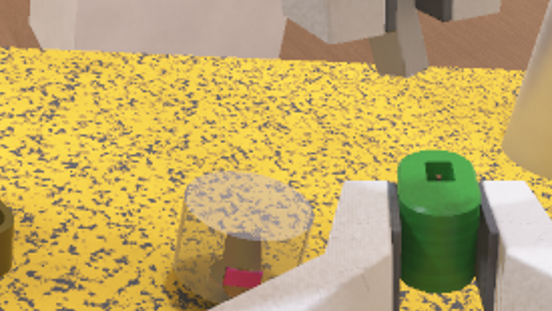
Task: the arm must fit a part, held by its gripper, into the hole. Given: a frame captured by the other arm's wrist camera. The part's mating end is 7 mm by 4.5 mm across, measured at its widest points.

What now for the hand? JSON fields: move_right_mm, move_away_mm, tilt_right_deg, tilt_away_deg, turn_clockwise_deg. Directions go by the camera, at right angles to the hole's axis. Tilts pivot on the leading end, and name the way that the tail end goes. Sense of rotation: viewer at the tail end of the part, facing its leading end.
{"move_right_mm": 6.3, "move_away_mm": 14.9, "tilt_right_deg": 14, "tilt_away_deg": -1, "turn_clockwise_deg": 41}
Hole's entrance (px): x=439, y=171
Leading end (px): x=403, y=70
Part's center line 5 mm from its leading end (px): x=395, y=37
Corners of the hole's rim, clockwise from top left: x=424, y=161, x=451, y=161, x=455, y=181, x=427, y=181
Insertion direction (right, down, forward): [0.00, 0.85, 0.53]
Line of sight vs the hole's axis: 62 deg
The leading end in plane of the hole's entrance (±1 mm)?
No
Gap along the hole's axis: 24.0 mm
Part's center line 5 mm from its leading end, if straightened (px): x=403, y=37
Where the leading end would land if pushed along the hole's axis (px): x=399, y=214
